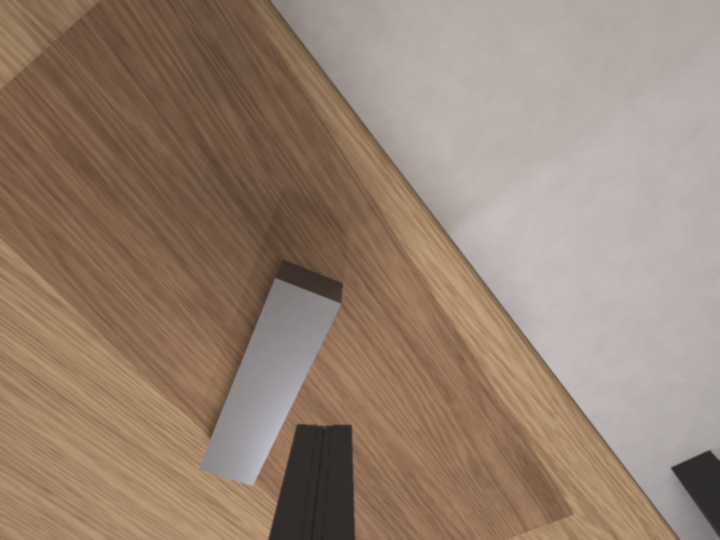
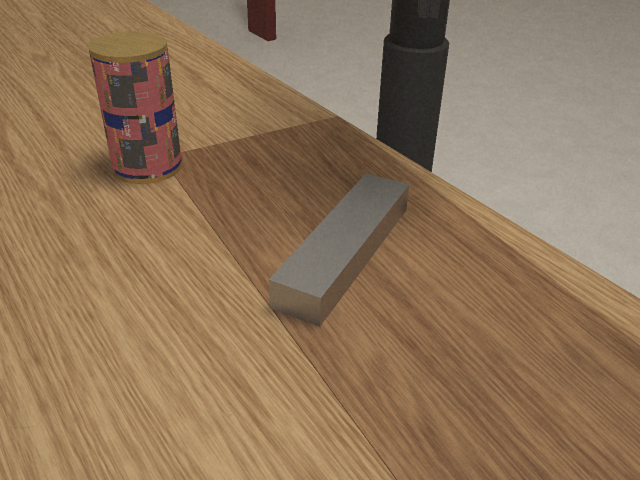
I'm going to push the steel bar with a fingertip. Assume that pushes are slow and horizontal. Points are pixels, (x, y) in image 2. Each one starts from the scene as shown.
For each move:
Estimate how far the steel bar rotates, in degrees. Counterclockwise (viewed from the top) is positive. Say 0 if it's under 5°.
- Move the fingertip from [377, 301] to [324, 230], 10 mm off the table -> -29
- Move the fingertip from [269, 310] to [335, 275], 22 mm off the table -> 12
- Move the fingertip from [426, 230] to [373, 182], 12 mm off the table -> 20
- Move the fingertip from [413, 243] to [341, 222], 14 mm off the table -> 28
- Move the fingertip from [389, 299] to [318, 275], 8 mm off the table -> -20
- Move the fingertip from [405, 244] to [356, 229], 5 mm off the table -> 21
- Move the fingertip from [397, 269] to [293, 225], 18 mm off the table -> -46
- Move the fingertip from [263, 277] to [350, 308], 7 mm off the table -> 34
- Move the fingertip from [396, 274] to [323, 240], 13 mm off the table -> -26
